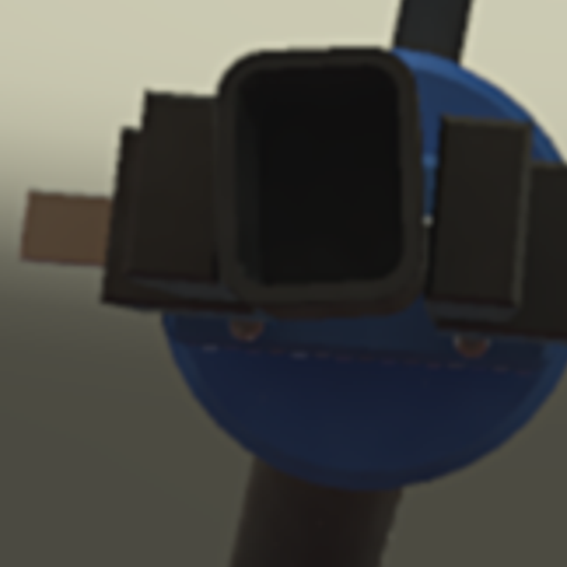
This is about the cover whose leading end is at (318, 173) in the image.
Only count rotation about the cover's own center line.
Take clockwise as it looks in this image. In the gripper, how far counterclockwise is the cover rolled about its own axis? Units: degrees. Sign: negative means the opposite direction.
7
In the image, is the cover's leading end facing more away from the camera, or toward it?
Toward
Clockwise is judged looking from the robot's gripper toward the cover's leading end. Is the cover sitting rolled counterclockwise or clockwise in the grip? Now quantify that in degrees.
7° clockwise
